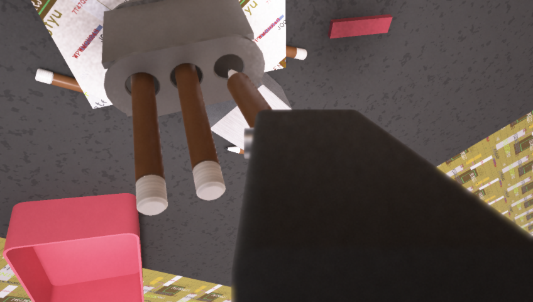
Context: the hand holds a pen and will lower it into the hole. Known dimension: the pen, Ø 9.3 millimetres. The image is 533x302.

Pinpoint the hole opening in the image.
(229, 68)
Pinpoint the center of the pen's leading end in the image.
(229, 69)
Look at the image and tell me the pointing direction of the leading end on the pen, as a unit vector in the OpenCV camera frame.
[-0.30, -0.52, 0.80]
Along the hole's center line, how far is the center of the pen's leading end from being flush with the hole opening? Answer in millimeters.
2.6 mm
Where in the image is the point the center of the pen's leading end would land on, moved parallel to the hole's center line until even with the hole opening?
(228, 65)
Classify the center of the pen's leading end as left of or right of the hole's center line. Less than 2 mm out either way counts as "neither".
neither
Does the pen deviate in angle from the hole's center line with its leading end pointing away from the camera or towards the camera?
Away
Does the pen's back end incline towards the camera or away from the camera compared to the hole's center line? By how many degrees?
15° towards
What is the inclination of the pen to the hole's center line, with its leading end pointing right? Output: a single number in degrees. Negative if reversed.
-5
